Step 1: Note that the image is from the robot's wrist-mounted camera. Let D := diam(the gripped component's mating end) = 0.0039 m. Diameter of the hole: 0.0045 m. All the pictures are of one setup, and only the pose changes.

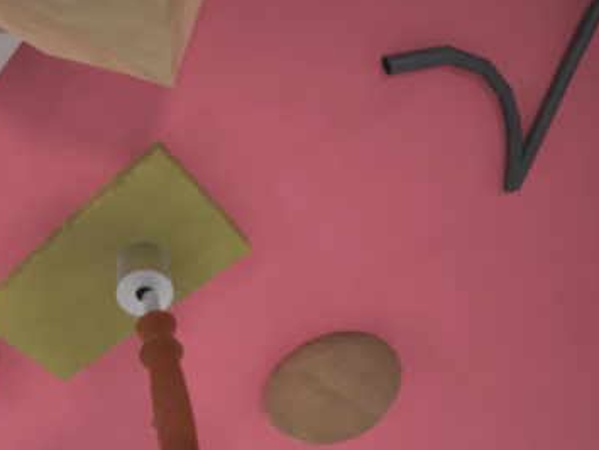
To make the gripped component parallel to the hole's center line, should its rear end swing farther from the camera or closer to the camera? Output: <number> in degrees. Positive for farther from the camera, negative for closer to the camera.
4

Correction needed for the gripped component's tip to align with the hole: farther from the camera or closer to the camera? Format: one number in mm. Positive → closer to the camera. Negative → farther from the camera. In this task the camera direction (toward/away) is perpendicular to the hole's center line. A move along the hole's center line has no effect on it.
0
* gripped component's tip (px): (150, 297)
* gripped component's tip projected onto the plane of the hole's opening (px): (150, 293)
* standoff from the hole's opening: 2 mm

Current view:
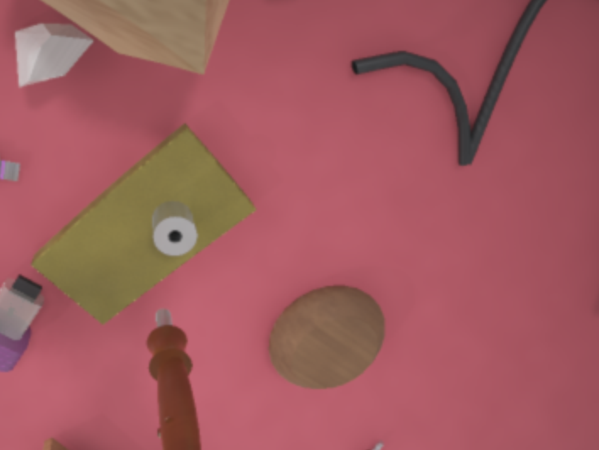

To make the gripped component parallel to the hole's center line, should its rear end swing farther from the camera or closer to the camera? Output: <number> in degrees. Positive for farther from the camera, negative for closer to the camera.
6

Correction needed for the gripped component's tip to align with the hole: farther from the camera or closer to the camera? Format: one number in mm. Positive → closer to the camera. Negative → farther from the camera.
0
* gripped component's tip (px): (163, 314)
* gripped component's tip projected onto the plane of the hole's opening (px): (156, 239)
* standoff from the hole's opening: 42 mm

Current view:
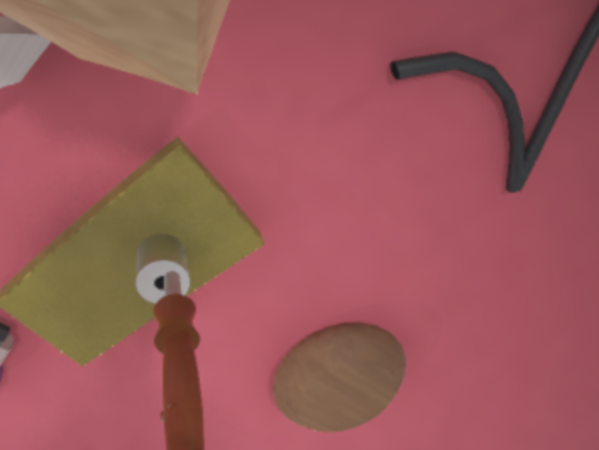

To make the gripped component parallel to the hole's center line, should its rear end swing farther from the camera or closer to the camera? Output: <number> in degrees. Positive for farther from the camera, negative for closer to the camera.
0

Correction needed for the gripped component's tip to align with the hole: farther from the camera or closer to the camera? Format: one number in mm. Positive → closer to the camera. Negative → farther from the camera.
-8
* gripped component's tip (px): (171, 277)
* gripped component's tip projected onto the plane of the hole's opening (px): (170, 258)
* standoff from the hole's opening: 8 mm

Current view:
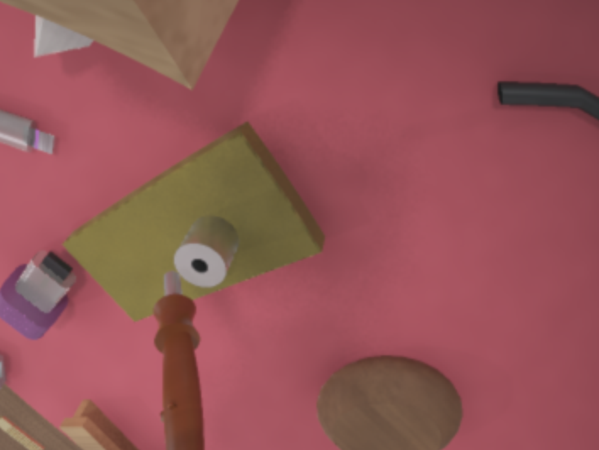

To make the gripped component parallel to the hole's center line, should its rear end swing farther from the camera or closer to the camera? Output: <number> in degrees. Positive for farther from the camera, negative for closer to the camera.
14

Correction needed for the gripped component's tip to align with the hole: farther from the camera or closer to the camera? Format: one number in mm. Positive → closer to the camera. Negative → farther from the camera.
-3
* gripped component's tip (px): (171, 277)
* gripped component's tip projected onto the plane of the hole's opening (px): (187, 249)
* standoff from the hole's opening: 11 mm
